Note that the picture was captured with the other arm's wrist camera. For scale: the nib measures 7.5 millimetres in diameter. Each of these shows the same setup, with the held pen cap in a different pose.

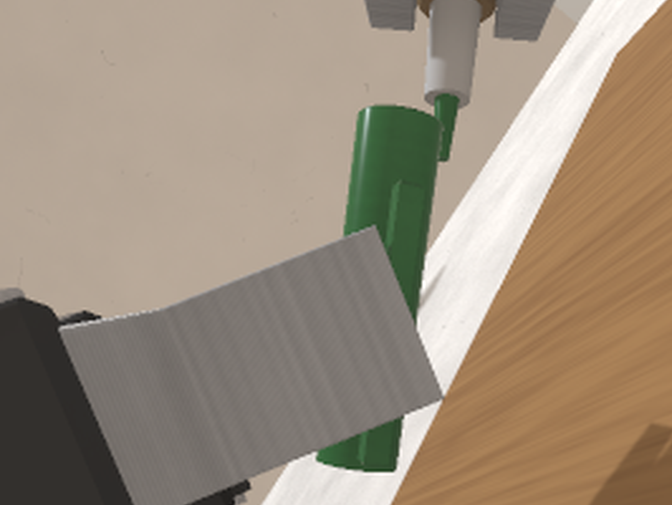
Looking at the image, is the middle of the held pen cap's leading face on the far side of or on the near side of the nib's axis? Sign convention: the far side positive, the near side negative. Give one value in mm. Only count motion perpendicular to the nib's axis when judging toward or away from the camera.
-16.0
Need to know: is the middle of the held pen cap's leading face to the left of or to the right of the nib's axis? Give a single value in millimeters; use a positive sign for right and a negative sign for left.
-6.0
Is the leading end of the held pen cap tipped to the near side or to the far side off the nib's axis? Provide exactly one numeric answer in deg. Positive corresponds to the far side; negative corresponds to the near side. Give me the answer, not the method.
-5
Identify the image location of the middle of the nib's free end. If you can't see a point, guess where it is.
(441, 159)
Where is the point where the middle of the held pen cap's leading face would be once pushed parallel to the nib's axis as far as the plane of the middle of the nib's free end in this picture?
(401, 109)

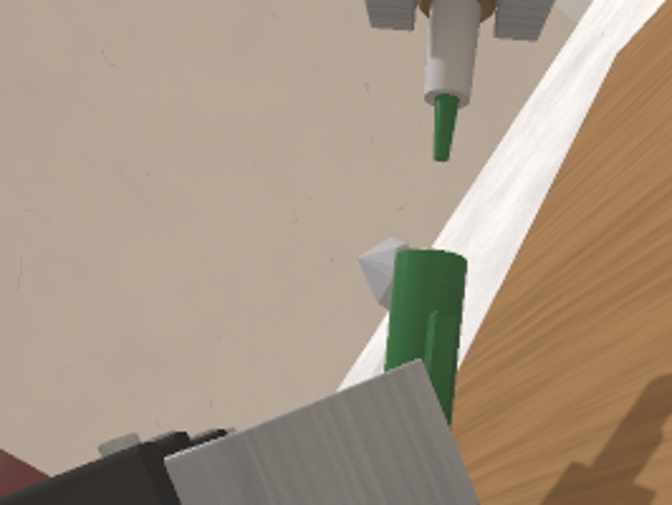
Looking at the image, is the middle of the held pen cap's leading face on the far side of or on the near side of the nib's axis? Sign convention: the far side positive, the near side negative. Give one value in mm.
0.0
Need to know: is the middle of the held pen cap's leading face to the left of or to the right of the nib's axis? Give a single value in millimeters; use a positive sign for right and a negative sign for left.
0.0
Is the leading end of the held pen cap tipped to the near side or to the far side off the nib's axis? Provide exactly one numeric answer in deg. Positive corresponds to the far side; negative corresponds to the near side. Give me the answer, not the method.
0
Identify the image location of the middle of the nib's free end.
(441, 159)
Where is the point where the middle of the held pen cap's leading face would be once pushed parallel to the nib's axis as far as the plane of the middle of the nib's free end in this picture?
(441, 159)

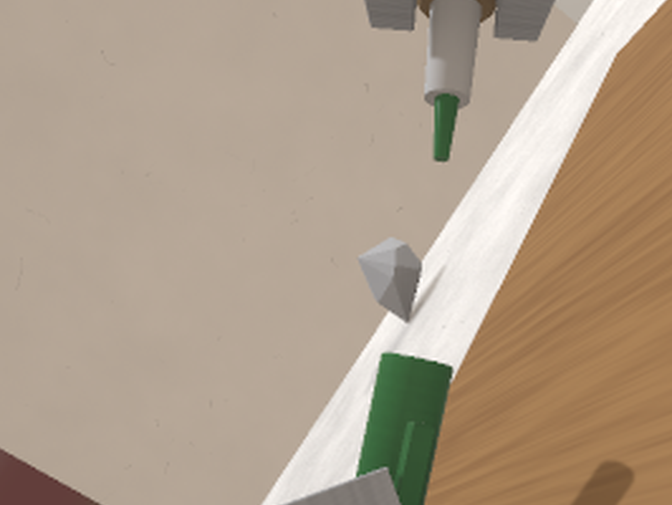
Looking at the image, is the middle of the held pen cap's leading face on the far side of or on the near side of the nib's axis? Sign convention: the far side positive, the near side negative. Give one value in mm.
-2.1
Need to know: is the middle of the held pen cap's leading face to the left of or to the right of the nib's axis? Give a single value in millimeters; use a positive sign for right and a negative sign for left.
-0.5
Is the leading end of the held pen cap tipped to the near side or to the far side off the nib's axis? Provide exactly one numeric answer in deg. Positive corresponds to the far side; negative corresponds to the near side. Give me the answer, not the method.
-1
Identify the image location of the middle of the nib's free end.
(441, 159)
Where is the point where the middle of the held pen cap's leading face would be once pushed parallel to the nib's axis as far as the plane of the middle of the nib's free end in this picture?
(437, 153)

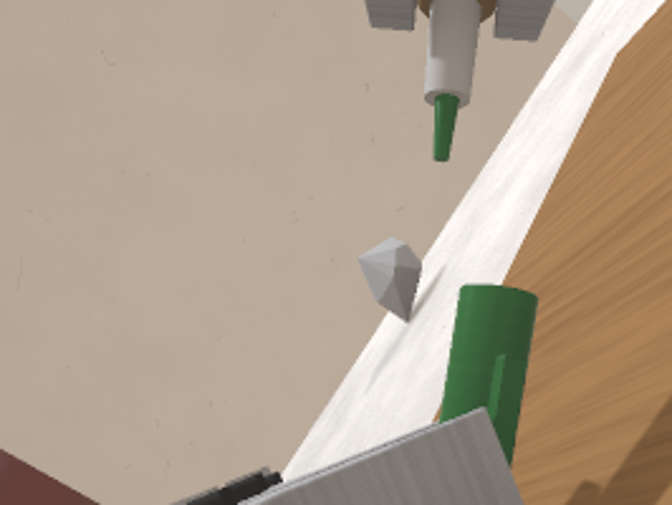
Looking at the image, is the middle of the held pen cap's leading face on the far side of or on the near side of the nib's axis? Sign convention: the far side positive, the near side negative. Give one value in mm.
-8.2
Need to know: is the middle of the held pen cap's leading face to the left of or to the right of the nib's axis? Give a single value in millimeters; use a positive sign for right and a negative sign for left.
+10.1
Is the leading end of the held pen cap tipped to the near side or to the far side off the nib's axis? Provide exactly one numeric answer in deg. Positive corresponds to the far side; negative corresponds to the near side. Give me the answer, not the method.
-2
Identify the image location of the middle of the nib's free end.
(441, 159)
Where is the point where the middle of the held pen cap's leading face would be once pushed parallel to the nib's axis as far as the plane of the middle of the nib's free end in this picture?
(514, 143)

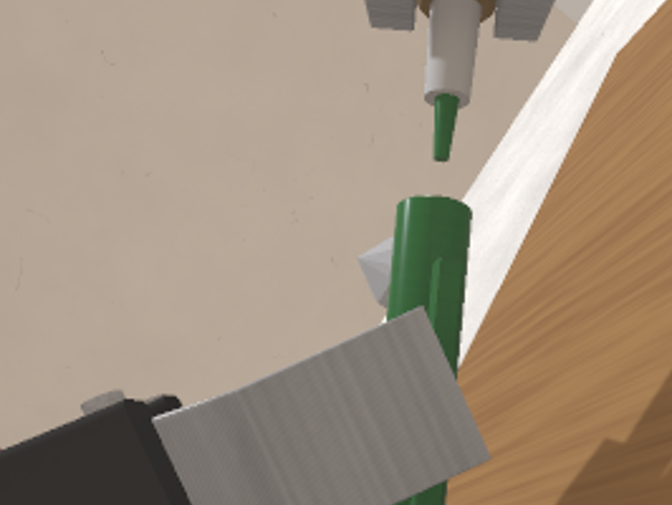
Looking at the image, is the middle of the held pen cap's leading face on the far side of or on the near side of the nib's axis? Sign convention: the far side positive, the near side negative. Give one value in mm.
-3.5
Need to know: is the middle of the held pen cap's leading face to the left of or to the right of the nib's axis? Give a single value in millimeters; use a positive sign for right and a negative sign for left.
-0.2
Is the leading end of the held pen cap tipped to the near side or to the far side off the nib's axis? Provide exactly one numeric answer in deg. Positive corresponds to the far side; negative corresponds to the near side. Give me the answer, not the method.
+4
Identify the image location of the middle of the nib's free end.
(441, 159)
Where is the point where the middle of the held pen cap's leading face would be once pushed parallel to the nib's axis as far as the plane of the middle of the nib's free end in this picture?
(440, 150)

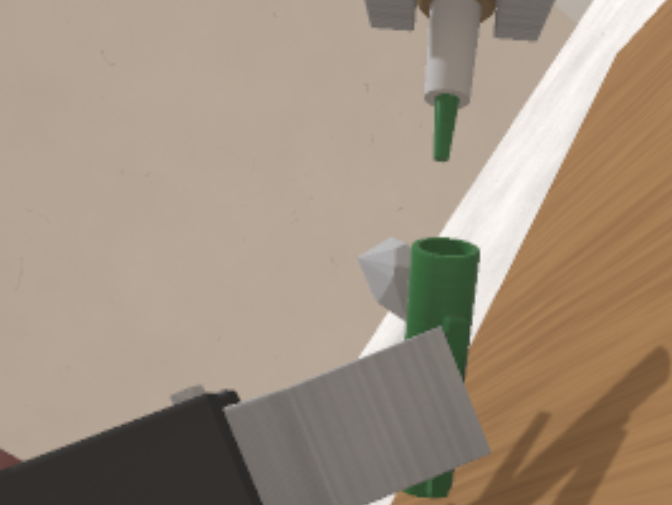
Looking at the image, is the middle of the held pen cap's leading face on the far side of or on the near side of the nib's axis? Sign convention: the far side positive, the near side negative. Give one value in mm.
+5.4
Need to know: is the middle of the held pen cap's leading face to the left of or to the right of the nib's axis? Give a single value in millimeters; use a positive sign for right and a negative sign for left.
+2.0
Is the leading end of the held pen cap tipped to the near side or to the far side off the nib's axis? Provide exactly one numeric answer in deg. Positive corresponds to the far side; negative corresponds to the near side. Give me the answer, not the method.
-30
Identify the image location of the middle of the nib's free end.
(441, 159)
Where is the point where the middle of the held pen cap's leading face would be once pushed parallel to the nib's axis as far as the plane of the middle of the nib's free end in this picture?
(453, 173)

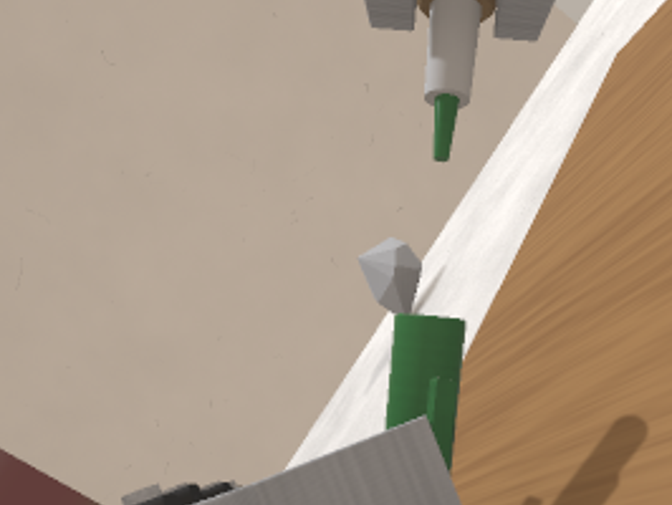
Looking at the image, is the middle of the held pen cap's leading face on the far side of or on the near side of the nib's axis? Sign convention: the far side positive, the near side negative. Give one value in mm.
+1.7
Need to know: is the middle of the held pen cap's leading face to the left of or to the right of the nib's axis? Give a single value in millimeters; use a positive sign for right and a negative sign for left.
+0.7
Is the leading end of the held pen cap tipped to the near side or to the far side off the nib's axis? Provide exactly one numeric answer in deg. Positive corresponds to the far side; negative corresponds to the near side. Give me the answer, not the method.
-5
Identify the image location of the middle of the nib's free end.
(441, 159)
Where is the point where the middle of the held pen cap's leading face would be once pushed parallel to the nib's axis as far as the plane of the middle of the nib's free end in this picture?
(445, 164)

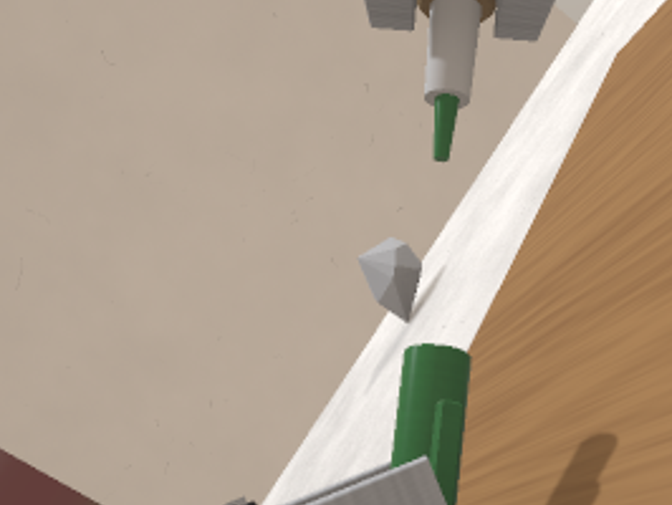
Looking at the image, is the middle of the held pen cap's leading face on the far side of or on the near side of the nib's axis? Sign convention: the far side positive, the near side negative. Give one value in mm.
+7.4
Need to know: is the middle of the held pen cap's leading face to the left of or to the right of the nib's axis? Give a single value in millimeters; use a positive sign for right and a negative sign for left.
+2.4
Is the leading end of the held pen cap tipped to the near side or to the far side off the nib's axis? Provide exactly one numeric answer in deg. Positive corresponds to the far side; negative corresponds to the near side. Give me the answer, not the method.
+11
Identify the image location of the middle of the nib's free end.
(441, 159)
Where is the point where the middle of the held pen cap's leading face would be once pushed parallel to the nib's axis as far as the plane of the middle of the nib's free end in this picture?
(455, 177)
